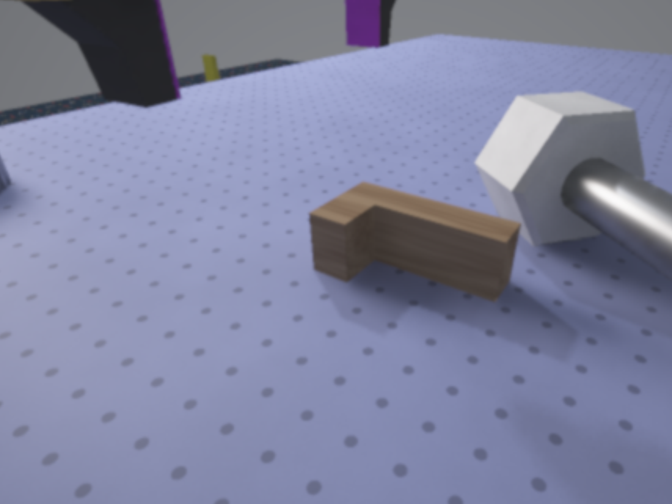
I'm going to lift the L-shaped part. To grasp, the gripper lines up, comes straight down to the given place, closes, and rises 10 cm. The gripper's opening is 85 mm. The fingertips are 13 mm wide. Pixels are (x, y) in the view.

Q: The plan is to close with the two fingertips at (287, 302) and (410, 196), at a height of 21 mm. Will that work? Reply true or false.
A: true
